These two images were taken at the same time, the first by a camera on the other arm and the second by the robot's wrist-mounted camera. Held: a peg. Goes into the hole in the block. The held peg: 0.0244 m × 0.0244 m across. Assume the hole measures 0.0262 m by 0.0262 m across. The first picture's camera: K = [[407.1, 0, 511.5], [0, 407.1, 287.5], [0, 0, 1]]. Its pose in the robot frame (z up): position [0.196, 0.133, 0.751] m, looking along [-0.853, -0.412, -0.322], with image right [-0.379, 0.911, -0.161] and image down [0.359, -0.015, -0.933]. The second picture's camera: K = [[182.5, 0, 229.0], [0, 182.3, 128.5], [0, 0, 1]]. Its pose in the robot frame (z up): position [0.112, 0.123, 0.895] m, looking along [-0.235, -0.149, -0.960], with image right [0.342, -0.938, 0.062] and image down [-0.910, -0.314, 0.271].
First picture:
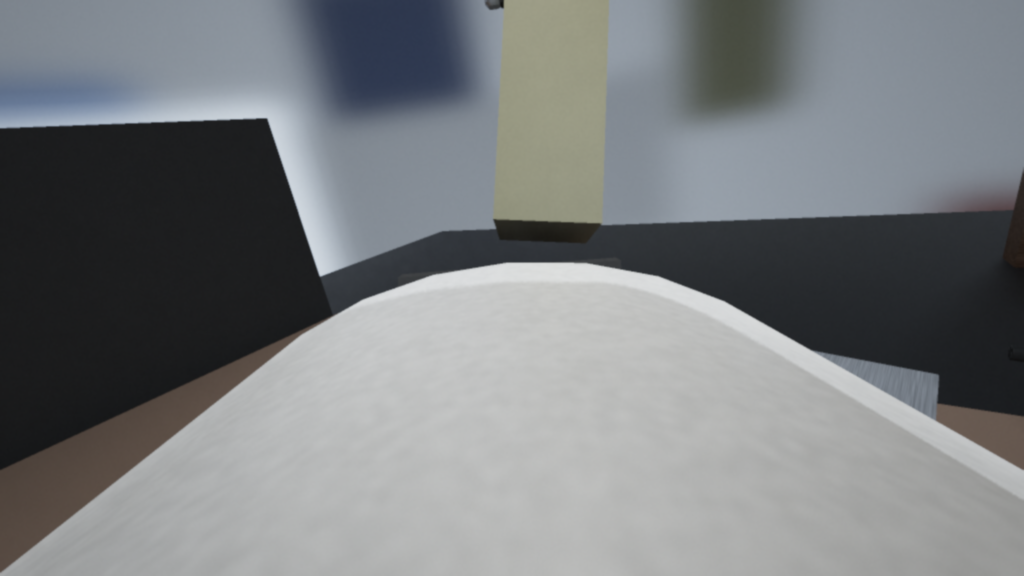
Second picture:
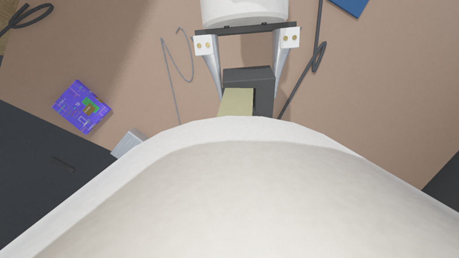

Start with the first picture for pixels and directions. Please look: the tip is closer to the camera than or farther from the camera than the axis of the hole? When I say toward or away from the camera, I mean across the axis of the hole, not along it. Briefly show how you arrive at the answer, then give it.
The first picture: tip at (544, 232), hole at (535, 273)
The second picture: tip at (239, 100), hole at (242, 101)
Let g be the gap along the axis, d the offset away from the first picture's camera, and s the offset to the right in the first picture
s ≈ 3.3 mm
In the first picture it looks 10.1 mm out along the axis: 0.99 g - 0.1 d = 10.1
In the second picture it looks -1.4 mm out along the axis: 0.51 g + 0.85 d - 0.12 s = -1.4
Solving: g = 9.5 mm, d = -6.9 mm
=> Closer
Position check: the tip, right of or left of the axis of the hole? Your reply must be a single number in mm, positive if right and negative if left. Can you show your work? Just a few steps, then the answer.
Tip at (544, 232), hole at (535, 273)
Gap along the axis ≈ 9.5 mm
Pushed straight in, it lands at (547, 269)
Its miss has a component of 12.8 px right
Scale that way ≈ 3.85 px/mm
Offset = 12.8 / 3.85 = 3.3 mm
=> 3.3
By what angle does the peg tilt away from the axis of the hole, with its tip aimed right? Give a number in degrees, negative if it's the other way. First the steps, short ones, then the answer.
Tip at (544, 232)
50 mm back along its center line: (552, 44)
If it were straight, that would be at (528, 44)
The difference has a component of 23.9 px right
At about 3.84 px/mm, that's 23.9 / 3.84 = 6.2 mm
Its tail end leans asin(6.2 / 50) = 7° that way, so its tip points left
=> -7
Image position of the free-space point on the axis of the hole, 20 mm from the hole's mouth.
(529, 200)
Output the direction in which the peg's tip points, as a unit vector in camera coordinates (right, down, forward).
[-0.05, 1.00, -0.07]
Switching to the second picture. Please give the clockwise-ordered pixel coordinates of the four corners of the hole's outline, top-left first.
(227, 90), (255, 88), (255, 111), (229, 113)
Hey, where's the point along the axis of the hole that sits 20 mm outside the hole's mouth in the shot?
(243, 113)
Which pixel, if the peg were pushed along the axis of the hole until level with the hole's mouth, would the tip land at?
(238, 95)
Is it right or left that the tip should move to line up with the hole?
Right
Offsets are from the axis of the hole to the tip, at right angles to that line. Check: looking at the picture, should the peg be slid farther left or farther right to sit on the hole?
Farther right
